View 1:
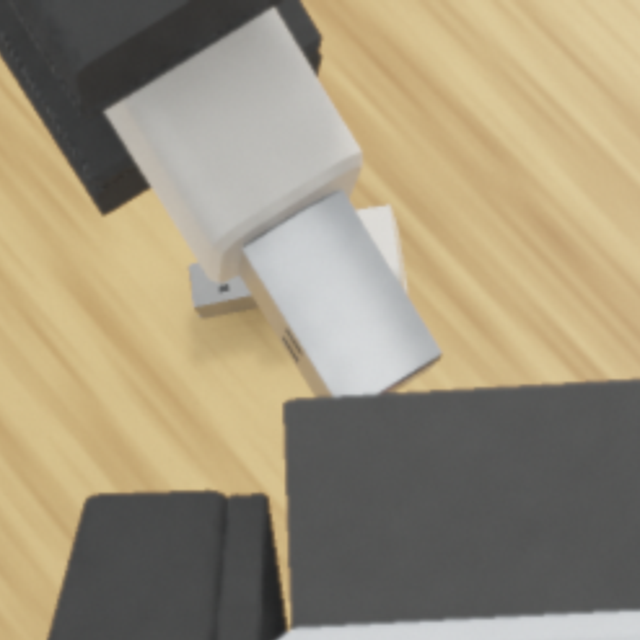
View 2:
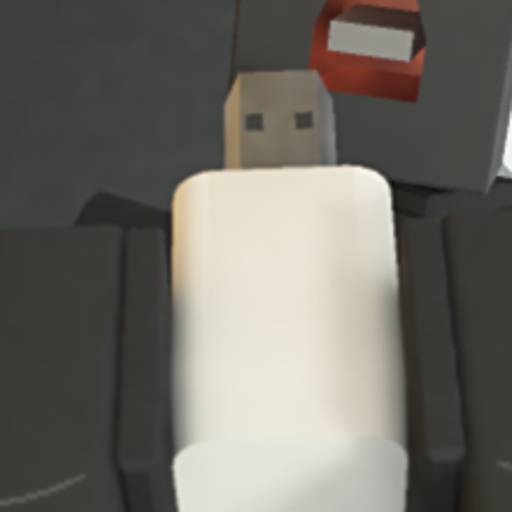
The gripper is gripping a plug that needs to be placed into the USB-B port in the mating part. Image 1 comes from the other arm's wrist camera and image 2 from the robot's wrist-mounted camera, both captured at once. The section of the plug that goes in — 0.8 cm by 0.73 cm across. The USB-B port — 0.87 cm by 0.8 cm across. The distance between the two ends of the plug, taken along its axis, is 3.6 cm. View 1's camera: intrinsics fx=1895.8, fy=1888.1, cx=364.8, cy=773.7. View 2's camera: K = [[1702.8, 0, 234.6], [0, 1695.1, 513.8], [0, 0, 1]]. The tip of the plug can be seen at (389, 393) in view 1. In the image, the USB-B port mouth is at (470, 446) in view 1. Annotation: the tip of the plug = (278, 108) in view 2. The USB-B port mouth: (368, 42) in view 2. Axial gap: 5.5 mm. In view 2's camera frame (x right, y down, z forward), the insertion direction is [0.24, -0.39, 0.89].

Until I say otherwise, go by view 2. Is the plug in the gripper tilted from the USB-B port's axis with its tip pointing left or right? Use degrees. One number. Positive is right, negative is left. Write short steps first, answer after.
Tip at (278, 108)
30 mm back along its center line: (288, 418)
If it were straight, that would be at (165, 195)
The difference has a component of 102.6 px right
At about 15.78 px/mm, that's 102.6 / 15.78 = 6.5 mm
Its rear end leans asin(6.5 / 30) = 13° that way, so its tip points left
So: -13

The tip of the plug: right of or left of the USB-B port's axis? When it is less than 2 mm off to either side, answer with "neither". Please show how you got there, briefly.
Tip at (278, 108), USB-B port at (368, 42)
Gap along the axis ≈ 5.5 mm
Pushed straight in, it lands at (294, 96)
Its miss has a component of 72.7 px left
Scale that way ≈ 12.84 px/mm
Offset = 72.7 / 12.84 = 5.7 mm
So: left

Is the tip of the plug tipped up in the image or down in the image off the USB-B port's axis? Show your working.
Tip at (278, 108)
30 mm back along its center line: (288, 418)
If it were straight, that would be at (165, 195)
The difference has a component of 237.7 px down in the image
At about 15.6 px/mm, that's 237.7 / 15.6 = 15.2 mm
Its rear end leans asin(15.2 / 30) = 30° that way, so its tip points up in the image
So: up

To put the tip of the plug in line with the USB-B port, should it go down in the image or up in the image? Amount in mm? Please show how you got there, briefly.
Tip at (278, 108), USB-B port at (368, 42)
Gap along the axis ≈ 5.5 mm
Pushed straight in, it lands at (294, 96)
Its miss has a component of 56.4 px down in the image
Scale that way ≈ 13.29 px/mm
Offset = 56.4 / 13.29 = 4.2 mm
So: up, 4.2 mm

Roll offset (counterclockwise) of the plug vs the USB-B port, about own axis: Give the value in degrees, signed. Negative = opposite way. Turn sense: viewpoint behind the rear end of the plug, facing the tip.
+5

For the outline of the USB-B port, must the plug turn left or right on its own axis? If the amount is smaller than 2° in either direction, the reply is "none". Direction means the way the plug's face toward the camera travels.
right
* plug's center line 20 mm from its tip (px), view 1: (218, 114)
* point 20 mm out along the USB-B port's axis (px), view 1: (454, 133)
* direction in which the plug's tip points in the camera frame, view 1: [0.53, 0.84, 0.12]
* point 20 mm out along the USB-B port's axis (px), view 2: (314, 84)
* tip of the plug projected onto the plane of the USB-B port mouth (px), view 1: (393, 476)

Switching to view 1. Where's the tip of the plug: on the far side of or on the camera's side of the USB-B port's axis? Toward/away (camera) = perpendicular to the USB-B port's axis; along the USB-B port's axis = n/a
far side

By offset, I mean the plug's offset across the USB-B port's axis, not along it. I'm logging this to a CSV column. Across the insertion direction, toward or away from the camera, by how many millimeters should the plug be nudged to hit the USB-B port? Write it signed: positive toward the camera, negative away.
5.2
